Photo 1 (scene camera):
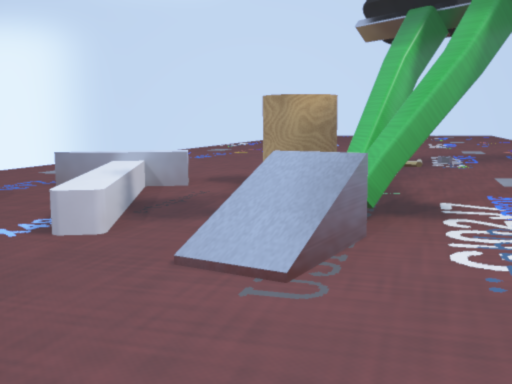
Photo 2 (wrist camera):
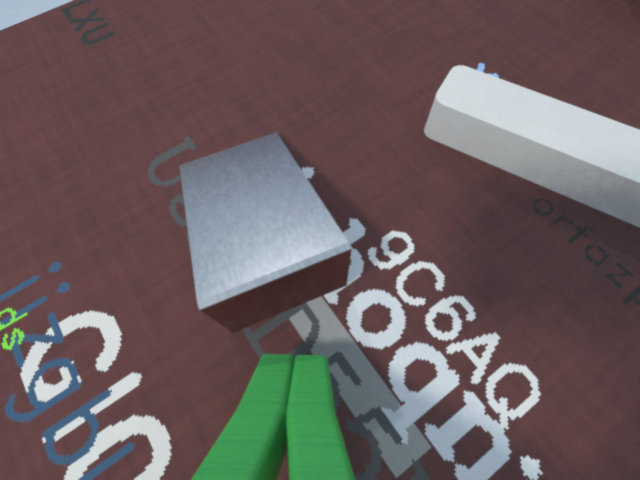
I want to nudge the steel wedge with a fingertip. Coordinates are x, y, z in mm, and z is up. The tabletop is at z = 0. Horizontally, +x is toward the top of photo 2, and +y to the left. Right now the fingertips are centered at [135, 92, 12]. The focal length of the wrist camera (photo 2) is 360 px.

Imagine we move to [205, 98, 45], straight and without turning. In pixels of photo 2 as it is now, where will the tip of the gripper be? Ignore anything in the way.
[272, 90]

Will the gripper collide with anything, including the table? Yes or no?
Yes
